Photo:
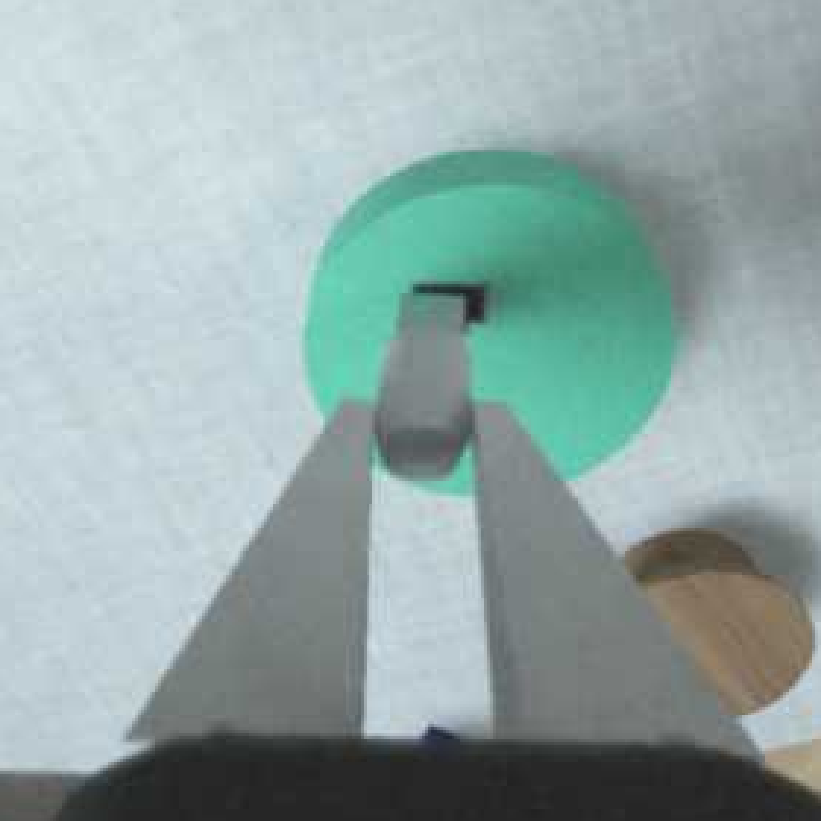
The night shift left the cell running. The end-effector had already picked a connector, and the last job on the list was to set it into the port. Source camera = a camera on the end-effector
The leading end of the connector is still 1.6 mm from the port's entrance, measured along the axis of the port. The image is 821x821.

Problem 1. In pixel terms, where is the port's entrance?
(450, 304)
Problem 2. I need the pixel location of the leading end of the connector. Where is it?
(432, 309)
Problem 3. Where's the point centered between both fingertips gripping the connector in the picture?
(422, 415)
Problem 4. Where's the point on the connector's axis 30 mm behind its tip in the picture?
(423, 413)
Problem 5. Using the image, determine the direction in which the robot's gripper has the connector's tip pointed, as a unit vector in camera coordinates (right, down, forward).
[0.10, -0.39, 0.91]
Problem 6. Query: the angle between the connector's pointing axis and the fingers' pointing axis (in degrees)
5°
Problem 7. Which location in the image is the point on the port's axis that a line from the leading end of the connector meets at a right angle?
(450, 308)
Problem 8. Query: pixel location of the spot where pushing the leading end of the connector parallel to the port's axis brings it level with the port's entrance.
(431, 305)
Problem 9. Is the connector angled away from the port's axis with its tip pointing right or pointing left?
Right
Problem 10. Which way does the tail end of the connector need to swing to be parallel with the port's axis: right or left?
Right
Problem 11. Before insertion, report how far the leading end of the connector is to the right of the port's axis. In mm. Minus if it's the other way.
-3
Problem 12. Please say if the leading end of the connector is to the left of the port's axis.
Yes
